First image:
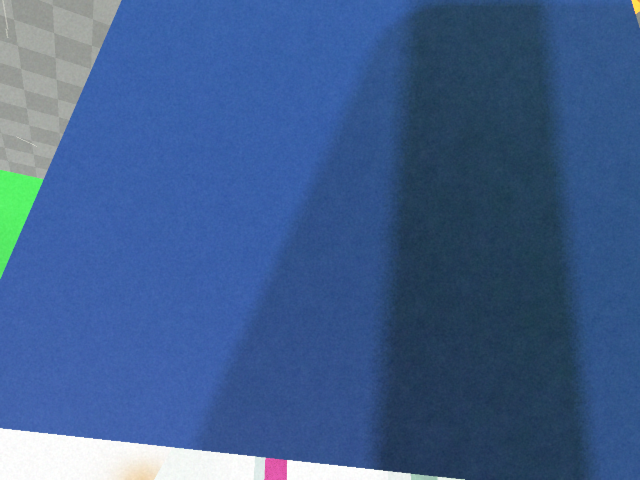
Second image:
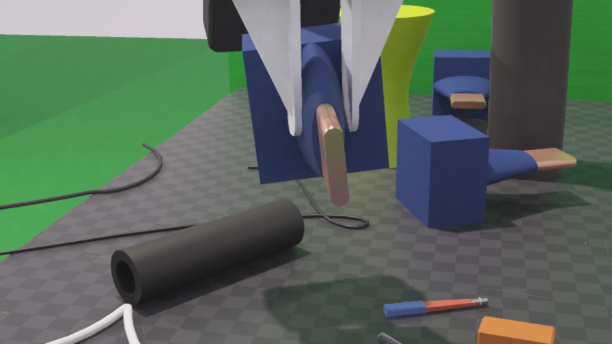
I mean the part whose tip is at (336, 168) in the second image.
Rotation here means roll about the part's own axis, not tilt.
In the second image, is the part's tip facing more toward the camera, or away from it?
toward
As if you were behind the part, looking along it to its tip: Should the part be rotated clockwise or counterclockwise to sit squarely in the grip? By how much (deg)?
6° counterclockwise
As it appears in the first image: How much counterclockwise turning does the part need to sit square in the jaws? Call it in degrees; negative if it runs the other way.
6
